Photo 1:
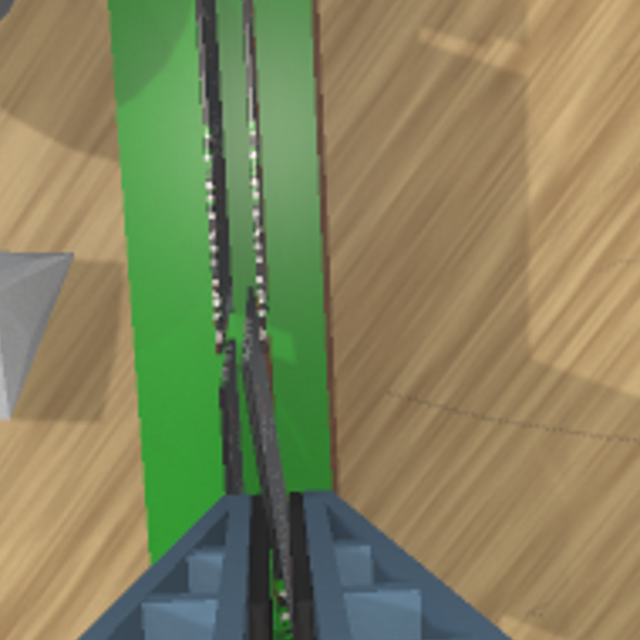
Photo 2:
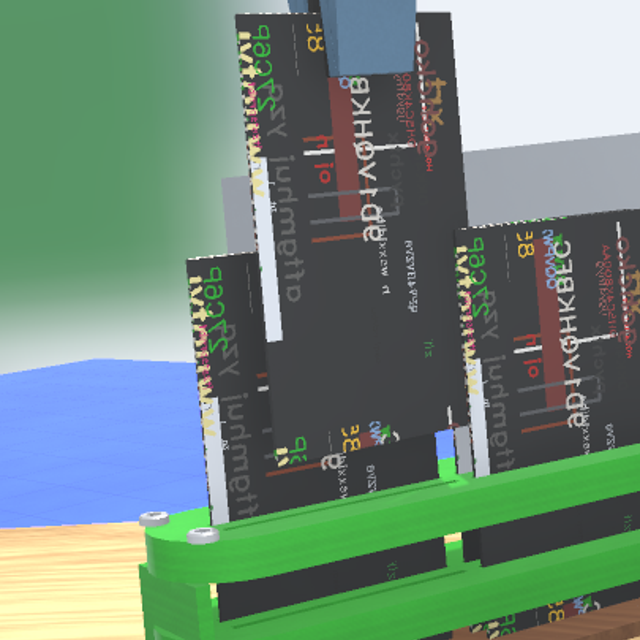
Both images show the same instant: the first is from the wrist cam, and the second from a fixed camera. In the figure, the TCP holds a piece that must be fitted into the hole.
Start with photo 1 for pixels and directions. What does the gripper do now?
Twist the piece 6° clockwise, as seen from its rear end. Shift the piece 10.1 mm toward the bottom of the picture. Then guide it straight in.
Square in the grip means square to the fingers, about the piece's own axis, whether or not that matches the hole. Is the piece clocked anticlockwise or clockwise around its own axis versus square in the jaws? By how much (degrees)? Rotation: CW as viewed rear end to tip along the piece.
6° anticlockwise
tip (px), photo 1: [276, 450]
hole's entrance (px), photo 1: [273, 494]
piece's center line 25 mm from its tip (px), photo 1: [278, 484]
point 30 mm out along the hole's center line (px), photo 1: [274, 540]
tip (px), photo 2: [385, 443]
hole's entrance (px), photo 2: [345, 504]
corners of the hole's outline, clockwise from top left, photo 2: [224, 528], [452, 480], [457, 481], [228, 530]
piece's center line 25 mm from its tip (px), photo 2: [374, 319]
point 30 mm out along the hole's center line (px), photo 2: [331, 354]
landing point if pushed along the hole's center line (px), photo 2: [389, 496]
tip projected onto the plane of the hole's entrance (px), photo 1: [276, 437]
